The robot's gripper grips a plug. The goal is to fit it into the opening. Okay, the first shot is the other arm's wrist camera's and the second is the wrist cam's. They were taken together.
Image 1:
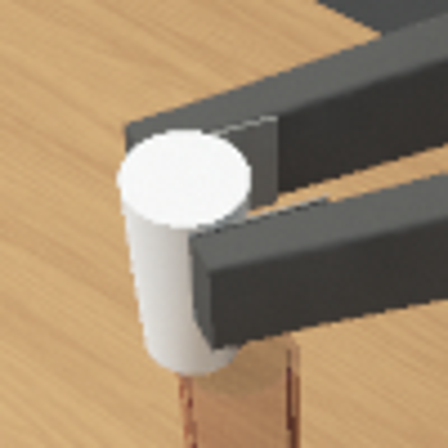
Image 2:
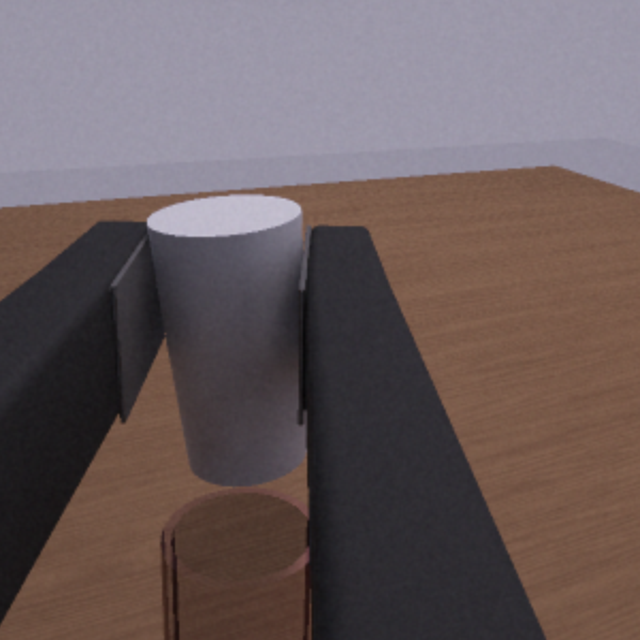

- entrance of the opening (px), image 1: (237, 356)
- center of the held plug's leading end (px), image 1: (194, 336)
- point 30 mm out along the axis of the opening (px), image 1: (230, 245)
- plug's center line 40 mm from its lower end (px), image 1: (185, 188)
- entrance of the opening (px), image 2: (242, 533)
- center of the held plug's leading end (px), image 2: (248, 453)
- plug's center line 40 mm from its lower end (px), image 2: (226, 229)
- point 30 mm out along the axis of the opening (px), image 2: (242, 368)
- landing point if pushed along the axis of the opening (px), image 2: (248, 500)
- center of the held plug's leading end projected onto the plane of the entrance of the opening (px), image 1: (197, 369)

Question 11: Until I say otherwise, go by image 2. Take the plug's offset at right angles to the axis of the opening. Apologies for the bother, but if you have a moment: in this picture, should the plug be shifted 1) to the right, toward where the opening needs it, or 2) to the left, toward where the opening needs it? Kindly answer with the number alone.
2

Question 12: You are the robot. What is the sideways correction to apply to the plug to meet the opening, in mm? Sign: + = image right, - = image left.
-1.0 mm

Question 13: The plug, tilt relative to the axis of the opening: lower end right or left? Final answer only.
right

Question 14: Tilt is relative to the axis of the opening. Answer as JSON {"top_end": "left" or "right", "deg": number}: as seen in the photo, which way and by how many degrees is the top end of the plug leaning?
{"top_end": "left", "deg": 5.0}

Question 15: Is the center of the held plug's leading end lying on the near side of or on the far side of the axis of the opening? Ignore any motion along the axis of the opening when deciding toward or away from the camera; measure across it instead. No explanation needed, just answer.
far side
